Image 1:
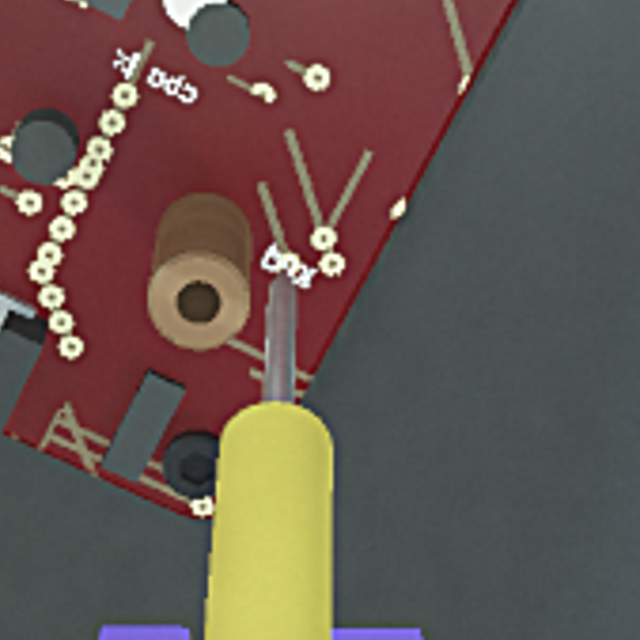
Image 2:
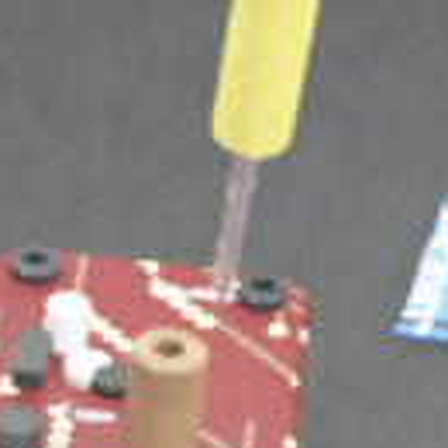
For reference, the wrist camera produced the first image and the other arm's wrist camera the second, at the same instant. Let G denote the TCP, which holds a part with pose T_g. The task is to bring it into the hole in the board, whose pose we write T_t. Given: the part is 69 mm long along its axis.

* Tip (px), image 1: [284, 269]
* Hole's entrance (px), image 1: [198, 302]
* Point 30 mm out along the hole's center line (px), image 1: [185, 455]
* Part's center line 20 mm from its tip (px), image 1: [277, 418]
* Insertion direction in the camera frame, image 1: [0.00, -0.46, 0.89]
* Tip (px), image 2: [218, 307]
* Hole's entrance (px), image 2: [169, 348]
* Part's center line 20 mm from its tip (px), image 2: [246, 159]
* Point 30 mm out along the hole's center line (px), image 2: [193, 81]
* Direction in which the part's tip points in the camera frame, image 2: [-0.14, 0.66, 0.74]
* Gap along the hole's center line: 1.8 mm
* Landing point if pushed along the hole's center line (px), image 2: [216, 321]
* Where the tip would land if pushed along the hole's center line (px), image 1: [283, 261]
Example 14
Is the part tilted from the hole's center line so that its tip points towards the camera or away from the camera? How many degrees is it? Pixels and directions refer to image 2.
11 degrees away
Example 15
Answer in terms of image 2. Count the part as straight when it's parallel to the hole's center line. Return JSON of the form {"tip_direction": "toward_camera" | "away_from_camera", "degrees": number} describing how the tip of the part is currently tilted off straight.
{"tip_direction": "away_from_camera", "degrees": 11}
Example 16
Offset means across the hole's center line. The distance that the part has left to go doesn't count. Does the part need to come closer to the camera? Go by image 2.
Yes.
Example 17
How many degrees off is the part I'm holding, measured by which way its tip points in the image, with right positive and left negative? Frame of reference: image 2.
-3°
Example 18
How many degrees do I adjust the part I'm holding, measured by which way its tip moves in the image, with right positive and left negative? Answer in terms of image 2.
3°
